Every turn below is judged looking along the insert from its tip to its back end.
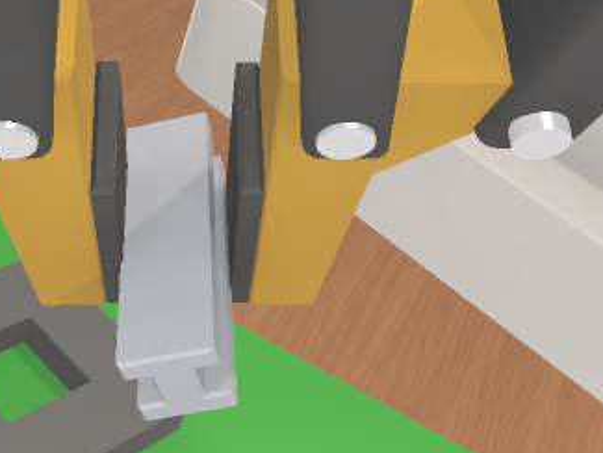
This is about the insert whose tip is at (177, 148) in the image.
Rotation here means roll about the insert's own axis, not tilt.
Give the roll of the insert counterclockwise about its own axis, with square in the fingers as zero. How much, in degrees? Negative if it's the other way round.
-15.4
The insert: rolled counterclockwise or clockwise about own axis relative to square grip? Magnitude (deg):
15.4° clockwise
